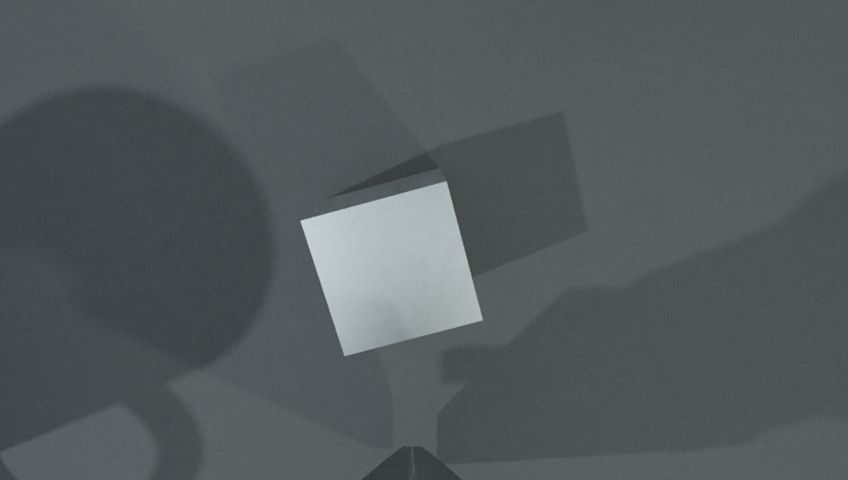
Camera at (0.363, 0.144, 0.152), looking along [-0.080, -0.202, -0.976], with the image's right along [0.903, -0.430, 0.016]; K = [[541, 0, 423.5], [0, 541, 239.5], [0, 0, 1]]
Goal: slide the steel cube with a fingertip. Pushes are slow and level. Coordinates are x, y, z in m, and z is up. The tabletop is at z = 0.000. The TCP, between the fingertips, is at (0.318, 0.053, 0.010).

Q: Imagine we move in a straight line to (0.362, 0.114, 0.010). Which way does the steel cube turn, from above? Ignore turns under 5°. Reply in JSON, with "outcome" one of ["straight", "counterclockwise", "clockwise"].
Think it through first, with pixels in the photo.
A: The push goes from (412, 470) to (458, 226).
In the photo, it goes mostly up.
The center of mass is at (396, 253). Projected to the push's height, it's at (397, 247).
The push's line passes right of the center of mass.
Pushing up, right of the center of mass, turns it counterclockwise.
Answer: {"outcome": "counterclockwise"}
